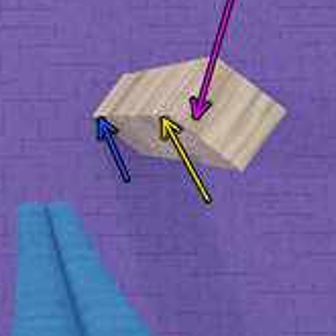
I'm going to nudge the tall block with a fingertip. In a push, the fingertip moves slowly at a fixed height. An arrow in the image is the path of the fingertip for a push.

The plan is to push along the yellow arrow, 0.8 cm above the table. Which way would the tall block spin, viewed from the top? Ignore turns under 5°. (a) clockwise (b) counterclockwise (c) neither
b
